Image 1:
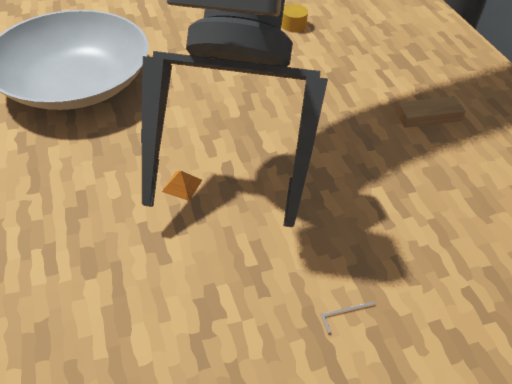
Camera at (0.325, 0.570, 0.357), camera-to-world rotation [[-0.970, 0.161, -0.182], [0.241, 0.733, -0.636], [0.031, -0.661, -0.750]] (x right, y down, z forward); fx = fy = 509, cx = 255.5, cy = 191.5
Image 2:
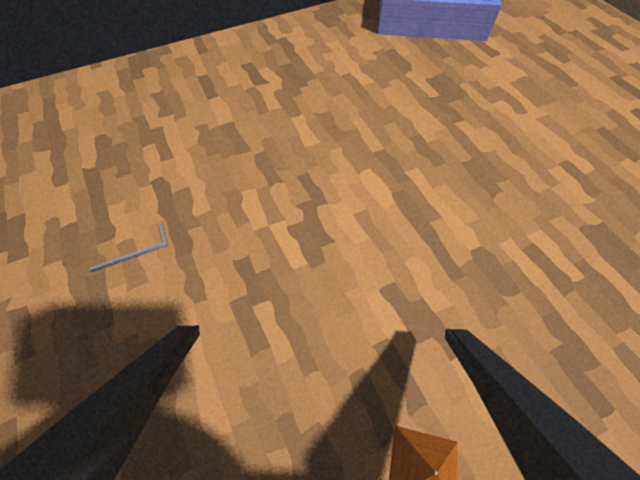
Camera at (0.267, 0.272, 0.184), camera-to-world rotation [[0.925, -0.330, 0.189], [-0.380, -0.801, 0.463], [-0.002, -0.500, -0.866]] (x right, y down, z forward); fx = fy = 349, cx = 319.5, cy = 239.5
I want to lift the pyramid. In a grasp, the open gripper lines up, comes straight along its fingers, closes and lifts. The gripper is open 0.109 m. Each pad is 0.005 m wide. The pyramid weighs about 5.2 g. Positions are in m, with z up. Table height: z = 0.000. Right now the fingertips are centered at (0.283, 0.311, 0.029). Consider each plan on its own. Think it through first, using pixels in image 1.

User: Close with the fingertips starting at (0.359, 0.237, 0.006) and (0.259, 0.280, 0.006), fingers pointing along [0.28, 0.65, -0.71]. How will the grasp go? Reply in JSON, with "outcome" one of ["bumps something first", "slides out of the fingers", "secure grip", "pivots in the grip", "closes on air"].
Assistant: Open fingertips: (121, 184) and (238, 201)
Their height above the table: 0.006 m
Way in: clear.
The fingers overlap it by 0.021 m from their tips.
They meet a corner or a slope.
That's too steep for friction to hold.
Answer: {"outcome": "slides out of the fingers"}

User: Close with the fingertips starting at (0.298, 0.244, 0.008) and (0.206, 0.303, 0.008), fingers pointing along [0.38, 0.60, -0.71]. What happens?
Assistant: Open fingertips: (188, 178) and (301, 209)
Their height above the table: 0.008 m
Way in: a finger hits the pyramid at (181, 171).
Answer: A finger hits the pyramid on the way in.
